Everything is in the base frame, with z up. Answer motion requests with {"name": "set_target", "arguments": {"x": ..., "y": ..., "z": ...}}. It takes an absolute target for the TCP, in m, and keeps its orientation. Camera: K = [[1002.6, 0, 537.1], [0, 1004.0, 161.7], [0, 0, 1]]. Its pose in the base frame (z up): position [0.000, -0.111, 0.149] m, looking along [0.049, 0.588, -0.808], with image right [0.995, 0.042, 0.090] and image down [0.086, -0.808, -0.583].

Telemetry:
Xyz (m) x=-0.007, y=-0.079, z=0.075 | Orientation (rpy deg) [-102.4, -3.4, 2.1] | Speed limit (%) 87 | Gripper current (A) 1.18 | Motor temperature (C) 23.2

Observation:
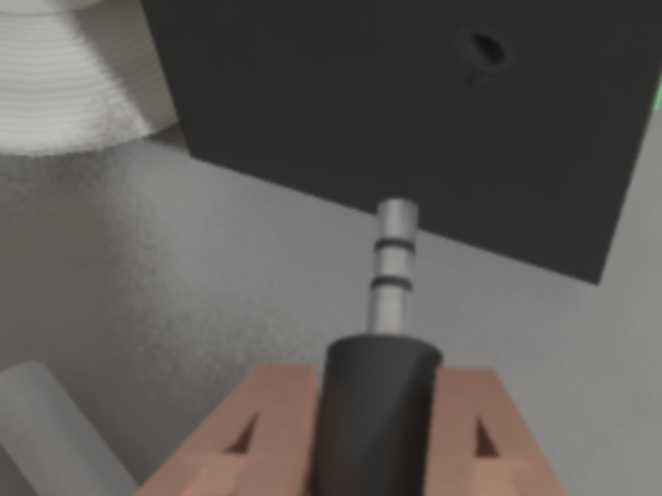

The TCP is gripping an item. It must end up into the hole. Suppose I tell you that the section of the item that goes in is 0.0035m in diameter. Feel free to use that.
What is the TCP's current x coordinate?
-0.007
